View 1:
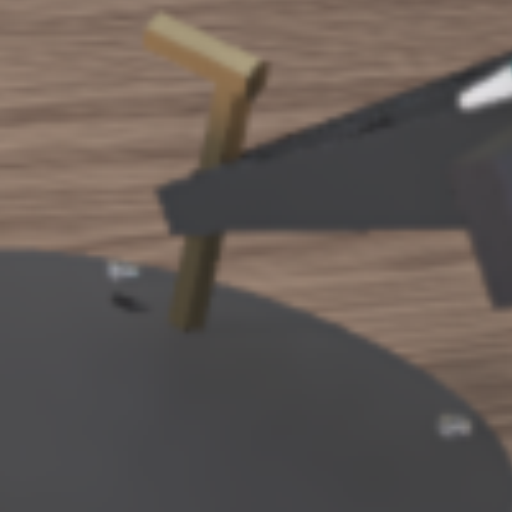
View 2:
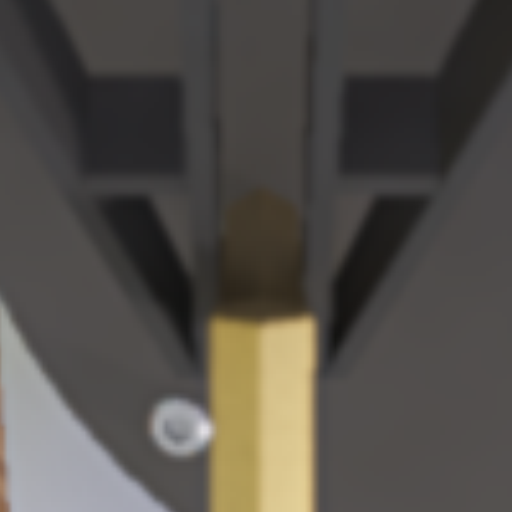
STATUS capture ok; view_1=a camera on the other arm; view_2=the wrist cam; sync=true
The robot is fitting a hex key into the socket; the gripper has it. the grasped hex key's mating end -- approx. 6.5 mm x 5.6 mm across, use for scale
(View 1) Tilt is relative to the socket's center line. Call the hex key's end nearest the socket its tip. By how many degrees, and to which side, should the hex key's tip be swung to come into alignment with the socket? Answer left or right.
3 degrees, left

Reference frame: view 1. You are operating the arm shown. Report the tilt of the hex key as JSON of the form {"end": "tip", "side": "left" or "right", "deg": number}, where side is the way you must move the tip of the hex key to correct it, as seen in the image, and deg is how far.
{"end": "tip", "side": "left", "deg": 3}

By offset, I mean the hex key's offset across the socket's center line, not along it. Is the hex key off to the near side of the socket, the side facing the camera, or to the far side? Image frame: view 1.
near

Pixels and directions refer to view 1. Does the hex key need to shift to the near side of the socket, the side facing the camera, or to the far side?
far

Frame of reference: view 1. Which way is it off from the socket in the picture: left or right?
Right

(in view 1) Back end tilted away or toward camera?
toward

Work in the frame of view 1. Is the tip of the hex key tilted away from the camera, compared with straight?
Yes
